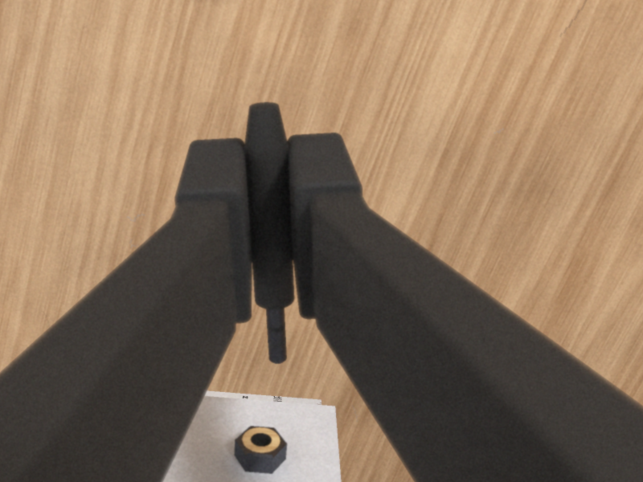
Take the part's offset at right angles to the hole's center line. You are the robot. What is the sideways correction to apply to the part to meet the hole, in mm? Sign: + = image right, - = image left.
-2.1 mm

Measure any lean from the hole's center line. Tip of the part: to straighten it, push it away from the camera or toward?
Toward

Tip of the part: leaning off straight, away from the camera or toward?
Away

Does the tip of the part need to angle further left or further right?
Further left

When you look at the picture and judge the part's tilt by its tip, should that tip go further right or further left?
The tip should go further left.

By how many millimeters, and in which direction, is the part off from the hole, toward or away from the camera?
4.6 mm away from the camera

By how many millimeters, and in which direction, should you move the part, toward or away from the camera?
4.6 mm toward the camera

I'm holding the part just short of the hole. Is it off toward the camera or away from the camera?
It's off away from the camera.
